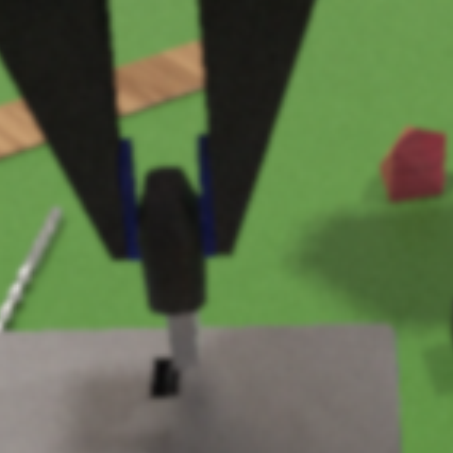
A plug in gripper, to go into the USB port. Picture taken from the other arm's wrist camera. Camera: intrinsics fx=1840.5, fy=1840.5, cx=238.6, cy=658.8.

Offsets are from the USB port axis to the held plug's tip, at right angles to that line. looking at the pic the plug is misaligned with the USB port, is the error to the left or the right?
to the right

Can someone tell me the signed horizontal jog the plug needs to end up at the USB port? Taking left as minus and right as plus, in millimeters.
-4.1 mm

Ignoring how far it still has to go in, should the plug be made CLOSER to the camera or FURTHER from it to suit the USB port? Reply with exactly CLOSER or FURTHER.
CLOSER

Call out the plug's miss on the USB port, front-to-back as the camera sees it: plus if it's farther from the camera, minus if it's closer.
+2.1 mm

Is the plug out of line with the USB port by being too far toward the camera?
No

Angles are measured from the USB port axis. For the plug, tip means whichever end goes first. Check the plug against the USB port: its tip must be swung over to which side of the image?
Left

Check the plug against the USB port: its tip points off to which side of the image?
Right

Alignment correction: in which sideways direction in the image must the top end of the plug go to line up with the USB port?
Right
